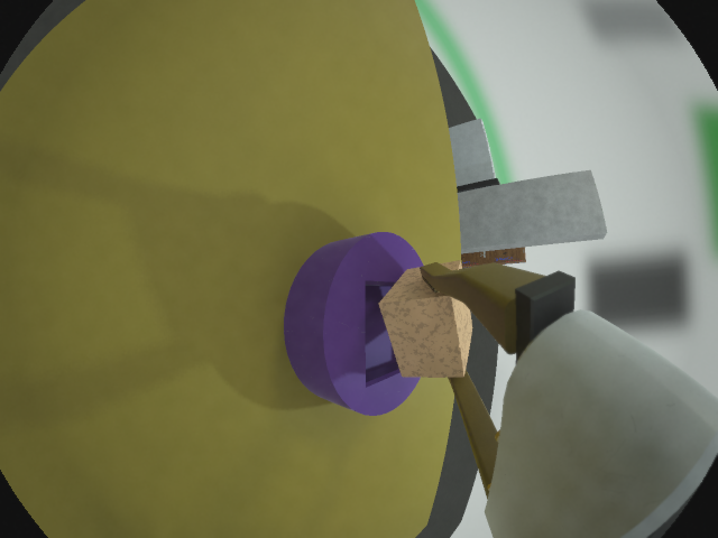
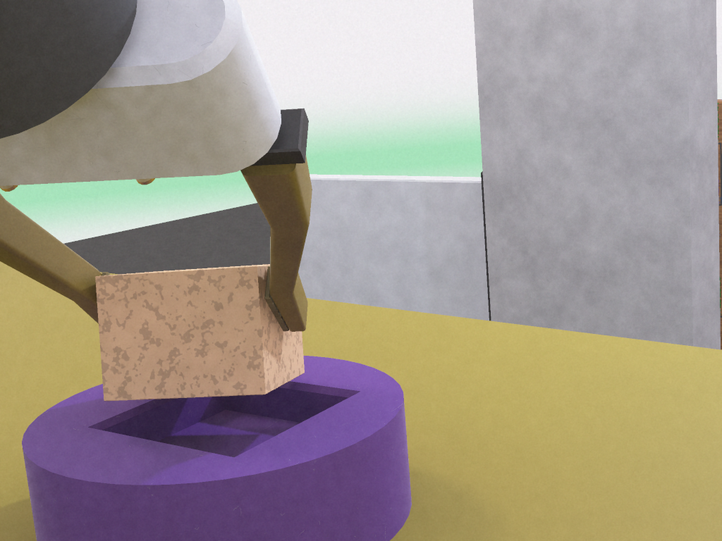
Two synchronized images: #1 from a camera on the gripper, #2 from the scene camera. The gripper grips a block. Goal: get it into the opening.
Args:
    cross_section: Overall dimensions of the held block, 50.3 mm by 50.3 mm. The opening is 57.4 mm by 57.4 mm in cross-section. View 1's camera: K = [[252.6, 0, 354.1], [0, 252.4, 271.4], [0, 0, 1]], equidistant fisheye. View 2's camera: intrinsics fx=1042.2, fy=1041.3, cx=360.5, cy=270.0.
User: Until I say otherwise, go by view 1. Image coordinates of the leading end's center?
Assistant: (405, 320)

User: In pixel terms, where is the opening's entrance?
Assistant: (396, 329)

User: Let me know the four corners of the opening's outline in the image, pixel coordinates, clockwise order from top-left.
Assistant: (367, 284), (416, 286), (416, 362), (367, 383)

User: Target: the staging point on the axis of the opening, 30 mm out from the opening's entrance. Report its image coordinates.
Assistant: (438, 332)

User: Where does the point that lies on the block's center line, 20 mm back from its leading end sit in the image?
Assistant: (435, 317)

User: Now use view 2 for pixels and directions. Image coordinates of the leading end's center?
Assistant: (210, 386)

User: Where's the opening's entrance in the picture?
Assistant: (226, 408)

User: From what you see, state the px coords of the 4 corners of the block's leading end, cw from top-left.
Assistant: (103, 401), (164, 379), (304, 373), (265, 394)

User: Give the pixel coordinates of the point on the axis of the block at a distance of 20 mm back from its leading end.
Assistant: (206, 324)

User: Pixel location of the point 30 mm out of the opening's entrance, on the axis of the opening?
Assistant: (216, 317)

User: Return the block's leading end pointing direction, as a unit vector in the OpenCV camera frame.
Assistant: [0.06, 1.00, 0.02]

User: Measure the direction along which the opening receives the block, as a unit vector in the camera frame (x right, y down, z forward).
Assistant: [0.08, 0.98, 0.20]

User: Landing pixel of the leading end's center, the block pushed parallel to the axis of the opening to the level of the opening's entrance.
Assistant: (212, 406)

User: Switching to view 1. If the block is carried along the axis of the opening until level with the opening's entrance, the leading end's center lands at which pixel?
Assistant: (396, 319)

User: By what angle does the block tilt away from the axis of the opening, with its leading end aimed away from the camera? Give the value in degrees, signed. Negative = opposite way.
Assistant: -8

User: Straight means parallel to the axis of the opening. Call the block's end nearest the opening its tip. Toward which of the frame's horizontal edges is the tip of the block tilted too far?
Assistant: Toward the bottom edge

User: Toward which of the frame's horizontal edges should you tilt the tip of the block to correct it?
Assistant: Toward the top edge

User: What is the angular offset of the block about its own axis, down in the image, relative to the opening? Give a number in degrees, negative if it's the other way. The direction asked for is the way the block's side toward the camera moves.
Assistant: +26

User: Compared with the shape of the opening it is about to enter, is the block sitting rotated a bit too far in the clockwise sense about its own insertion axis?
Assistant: No

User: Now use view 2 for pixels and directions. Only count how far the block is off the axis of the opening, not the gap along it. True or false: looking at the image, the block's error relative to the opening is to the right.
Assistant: False

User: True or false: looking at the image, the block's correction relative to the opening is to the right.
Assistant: True
